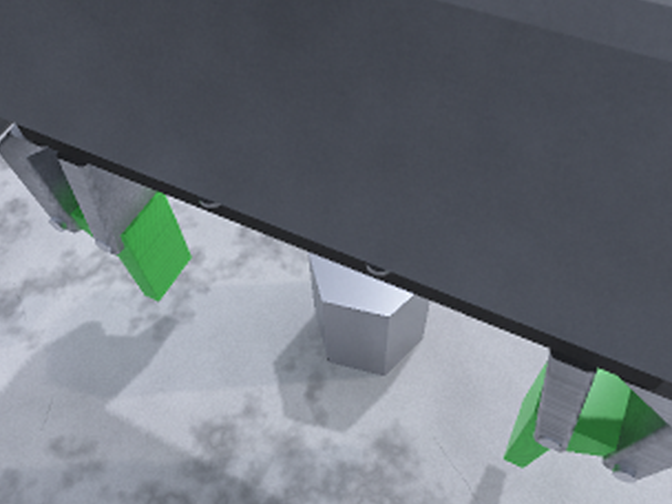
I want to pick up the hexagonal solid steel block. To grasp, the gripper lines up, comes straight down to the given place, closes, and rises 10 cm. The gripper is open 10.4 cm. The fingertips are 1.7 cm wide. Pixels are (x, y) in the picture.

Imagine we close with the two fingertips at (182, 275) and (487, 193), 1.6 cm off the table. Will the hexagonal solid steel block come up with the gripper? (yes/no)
no
